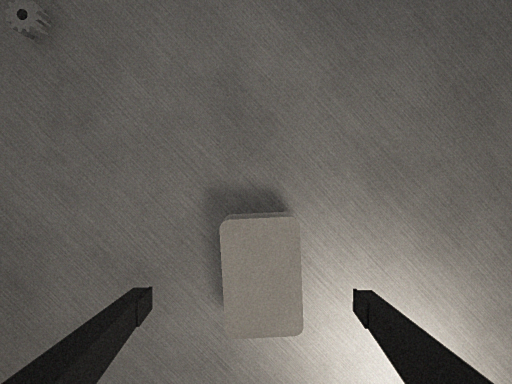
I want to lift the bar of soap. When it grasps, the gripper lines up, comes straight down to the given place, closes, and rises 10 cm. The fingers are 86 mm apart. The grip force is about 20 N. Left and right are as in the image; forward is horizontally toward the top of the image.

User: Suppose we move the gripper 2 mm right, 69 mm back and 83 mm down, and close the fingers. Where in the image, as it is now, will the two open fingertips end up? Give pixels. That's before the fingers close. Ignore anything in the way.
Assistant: (197, 342) and (316, 343)

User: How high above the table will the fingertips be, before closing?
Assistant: 9 mm

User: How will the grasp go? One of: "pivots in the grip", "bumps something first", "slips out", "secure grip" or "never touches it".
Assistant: never touches it
